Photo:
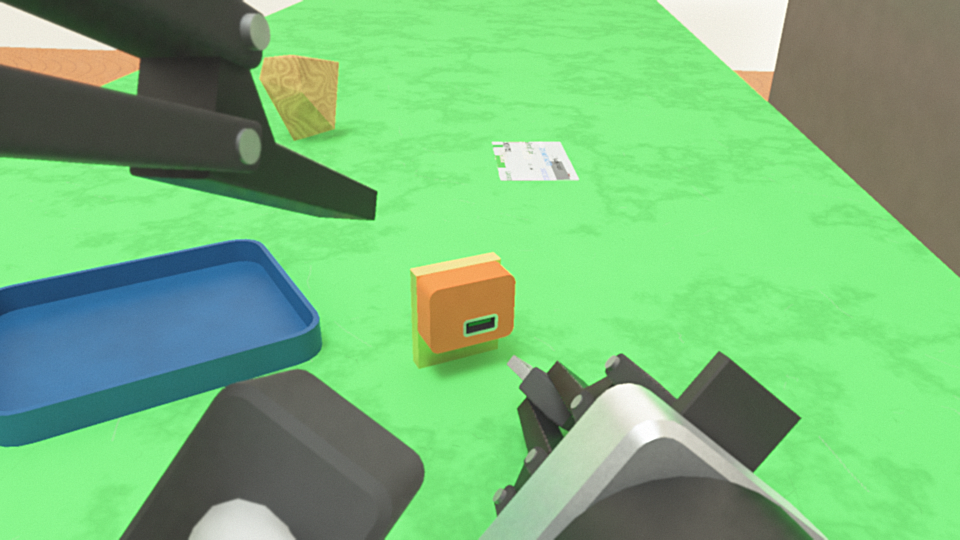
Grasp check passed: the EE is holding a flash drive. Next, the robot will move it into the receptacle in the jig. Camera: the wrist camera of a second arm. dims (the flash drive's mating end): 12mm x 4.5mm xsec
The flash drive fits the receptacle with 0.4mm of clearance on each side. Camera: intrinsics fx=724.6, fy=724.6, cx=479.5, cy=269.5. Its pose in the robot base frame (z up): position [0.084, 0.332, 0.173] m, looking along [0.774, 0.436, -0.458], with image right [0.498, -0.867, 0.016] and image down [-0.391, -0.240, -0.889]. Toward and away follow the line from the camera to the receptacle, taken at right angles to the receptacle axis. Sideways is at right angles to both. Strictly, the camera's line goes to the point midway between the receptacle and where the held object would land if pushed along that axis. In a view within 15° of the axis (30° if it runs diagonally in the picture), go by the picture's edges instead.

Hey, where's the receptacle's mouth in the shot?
[480, 325]
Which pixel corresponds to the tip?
[518, 364]
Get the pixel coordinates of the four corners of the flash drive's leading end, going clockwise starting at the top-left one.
[513, 354], [531, 365], [524, 374], [505, 364]
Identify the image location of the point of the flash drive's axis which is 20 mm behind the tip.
[550, 395]
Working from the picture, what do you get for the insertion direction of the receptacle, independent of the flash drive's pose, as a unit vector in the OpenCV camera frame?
[-0.43, -0.42, 0.80]
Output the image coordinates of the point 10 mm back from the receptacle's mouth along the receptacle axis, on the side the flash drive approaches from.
[492, 337]
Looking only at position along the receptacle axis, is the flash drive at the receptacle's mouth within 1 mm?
No
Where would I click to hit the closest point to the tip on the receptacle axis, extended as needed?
[510, 358]
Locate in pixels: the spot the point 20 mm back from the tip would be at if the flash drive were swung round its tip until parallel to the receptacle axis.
[546, 394]
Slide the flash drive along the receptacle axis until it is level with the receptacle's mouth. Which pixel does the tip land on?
[488, 331]
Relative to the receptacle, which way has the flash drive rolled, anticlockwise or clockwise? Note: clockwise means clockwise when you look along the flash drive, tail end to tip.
Clockwise
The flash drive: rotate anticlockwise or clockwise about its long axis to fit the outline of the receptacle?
Anticlockwise
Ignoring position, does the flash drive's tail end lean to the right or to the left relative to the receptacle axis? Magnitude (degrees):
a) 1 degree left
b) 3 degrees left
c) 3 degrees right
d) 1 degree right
c
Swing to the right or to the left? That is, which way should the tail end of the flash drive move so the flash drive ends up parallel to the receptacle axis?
Left
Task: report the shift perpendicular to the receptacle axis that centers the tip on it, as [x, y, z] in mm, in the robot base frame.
[-3.0, 2.1, 3.9]
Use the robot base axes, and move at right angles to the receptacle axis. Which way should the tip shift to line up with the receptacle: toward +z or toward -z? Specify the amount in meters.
0.0039 m +z
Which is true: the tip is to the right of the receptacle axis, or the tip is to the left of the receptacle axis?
Right
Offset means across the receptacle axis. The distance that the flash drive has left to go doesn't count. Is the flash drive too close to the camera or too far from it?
Too far
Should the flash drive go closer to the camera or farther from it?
Closer
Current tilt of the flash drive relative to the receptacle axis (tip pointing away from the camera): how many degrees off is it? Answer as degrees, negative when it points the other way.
-6
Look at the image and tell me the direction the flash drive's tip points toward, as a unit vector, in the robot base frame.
[0.48, 0.87, 0.06]
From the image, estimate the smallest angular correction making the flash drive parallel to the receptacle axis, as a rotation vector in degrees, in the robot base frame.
[-3, 2, -6]
